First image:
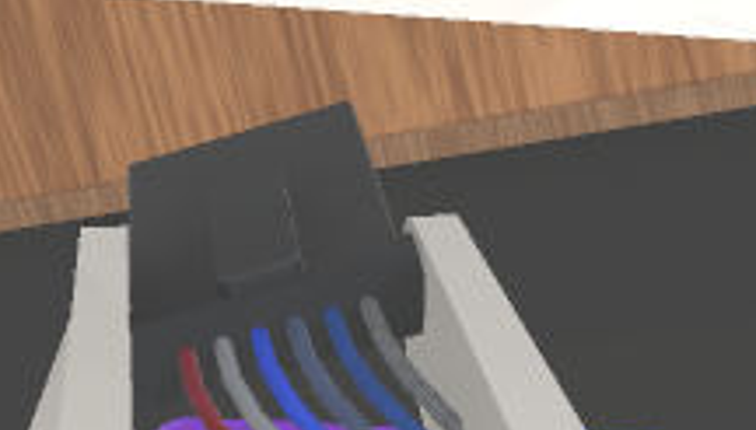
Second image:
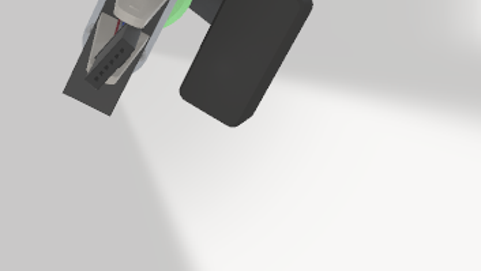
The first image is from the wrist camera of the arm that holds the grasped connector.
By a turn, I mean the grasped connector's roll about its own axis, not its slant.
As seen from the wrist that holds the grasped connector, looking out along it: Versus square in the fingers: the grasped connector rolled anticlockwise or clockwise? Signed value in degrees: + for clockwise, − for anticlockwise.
-15.4
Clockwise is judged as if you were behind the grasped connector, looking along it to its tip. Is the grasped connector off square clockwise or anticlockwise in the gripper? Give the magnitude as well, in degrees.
15.4° anticlockwise
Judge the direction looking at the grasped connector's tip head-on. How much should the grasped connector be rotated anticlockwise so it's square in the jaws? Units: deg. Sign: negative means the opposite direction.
15.4
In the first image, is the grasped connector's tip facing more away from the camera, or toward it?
Away
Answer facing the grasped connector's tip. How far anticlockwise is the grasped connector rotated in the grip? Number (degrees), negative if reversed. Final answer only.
-15.4
